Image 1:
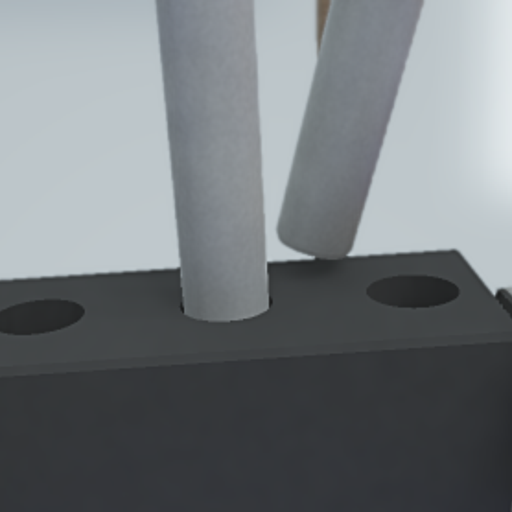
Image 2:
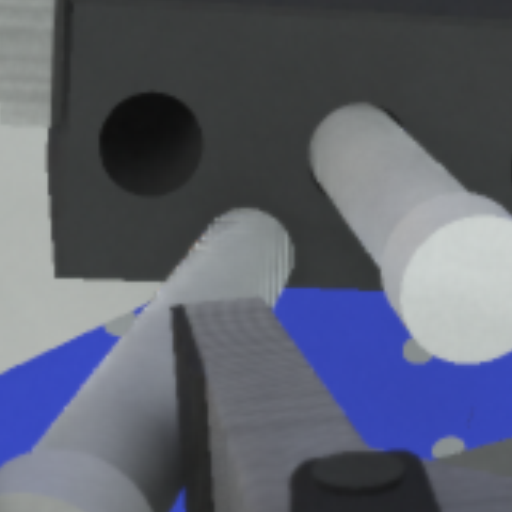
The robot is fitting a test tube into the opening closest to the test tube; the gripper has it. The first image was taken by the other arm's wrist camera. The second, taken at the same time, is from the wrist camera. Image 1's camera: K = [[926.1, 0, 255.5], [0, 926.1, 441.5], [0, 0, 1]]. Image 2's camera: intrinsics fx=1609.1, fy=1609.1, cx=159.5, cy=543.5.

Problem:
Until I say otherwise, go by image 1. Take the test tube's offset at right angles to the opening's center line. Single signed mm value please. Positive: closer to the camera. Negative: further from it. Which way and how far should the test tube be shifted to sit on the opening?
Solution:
9.1
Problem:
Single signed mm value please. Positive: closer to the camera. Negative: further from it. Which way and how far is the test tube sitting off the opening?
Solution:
-9.1
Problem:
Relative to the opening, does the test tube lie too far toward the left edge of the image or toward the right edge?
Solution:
It lies too far toward the left edge.
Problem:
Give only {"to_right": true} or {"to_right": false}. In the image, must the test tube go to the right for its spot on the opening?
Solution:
{"to_right": true}
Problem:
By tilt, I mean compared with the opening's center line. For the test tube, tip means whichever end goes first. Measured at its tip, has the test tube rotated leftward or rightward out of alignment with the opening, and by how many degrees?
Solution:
Leftward, 16°
